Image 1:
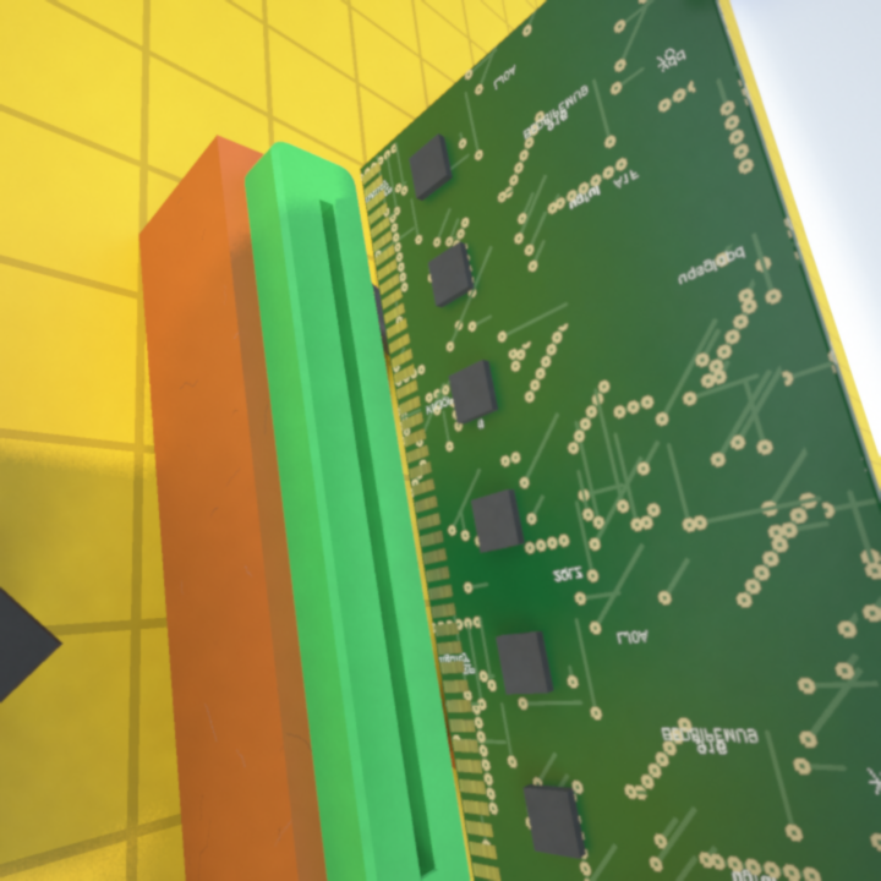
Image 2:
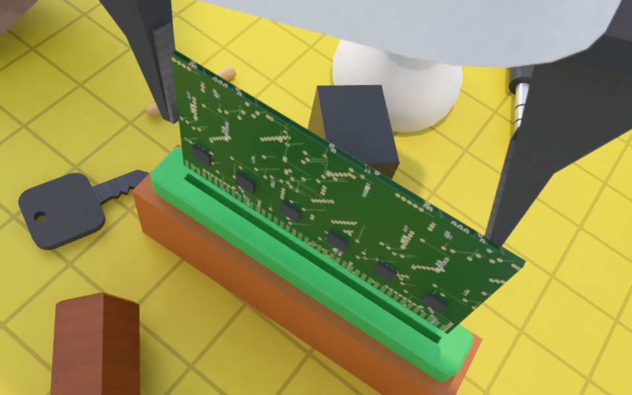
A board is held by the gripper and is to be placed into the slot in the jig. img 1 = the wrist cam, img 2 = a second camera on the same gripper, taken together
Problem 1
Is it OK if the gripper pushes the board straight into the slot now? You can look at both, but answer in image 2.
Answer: Yes. It's lined up and straight, so push it straight in.
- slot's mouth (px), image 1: (371, 495)
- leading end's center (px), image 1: (413, 480)
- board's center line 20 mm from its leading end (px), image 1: (548, 432)
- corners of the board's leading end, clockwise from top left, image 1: (360, 182), (370, 186), (479, 854), (469, 860)
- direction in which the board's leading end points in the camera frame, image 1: [-0.70, 0.28, 0.66]
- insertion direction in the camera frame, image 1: [-0.70, 0.29, 0.65]
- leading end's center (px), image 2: (311, 244)
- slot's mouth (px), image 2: (307, 255)
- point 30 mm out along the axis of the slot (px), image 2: (324, 204)
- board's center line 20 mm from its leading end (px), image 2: (321, 209)
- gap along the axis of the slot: 7.7 mm
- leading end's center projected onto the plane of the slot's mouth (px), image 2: (307, 255)
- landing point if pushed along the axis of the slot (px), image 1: (372, 495)
